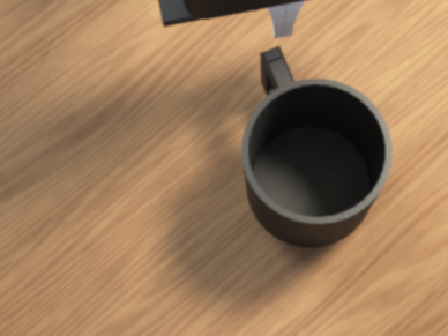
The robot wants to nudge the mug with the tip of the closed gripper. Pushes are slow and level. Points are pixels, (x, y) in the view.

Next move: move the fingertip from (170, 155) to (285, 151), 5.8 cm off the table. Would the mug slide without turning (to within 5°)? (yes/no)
yes
